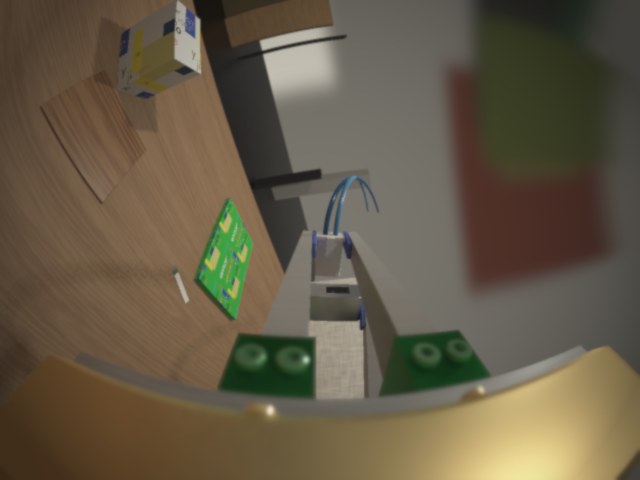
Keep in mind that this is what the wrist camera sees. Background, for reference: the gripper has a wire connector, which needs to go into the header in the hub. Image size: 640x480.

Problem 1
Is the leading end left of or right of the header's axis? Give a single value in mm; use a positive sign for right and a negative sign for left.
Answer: -7.4
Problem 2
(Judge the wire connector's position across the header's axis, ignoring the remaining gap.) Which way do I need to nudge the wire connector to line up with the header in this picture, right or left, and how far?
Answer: Right, 7.4 mm
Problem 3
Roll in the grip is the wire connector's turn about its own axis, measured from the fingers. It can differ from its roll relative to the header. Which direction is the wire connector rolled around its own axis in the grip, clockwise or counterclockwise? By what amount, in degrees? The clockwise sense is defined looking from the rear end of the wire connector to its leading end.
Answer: 0.0°
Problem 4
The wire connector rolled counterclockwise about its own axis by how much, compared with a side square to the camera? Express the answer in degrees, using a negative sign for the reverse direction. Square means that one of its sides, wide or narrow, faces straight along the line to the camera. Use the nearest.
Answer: +4.6
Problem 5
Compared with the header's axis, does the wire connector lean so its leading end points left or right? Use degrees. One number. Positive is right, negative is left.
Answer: -2.0
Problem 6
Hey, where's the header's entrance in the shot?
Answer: (337, 289)
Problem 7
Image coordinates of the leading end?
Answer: (327, 273)
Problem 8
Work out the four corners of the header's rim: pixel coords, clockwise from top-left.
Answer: (325, 286), (348, 286), (350, 293), (325, 292)
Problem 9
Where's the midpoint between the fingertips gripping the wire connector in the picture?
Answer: (329, 237)
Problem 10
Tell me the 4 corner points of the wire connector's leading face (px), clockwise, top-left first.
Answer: (314, 269), (338, 271), (339, 277), (314, 276)
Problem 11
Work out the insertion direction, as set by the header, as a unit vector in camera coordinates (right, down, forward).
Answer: [-0.03, 0.95, 0.31]
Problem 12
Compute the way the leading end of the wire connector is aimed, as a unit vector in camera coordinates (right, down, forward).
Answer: [-0.07, 0.94, 0.32]
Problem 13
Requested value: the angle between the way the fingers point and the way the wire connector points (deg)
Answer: 89.2
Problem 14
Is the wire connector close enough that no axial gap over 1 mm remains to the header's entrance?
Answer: no
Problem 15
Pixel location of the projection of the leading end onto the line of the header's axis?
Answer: (338, 273)
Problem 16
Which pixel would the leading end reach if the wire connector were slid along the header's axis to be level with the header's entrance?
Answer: (326, 289)
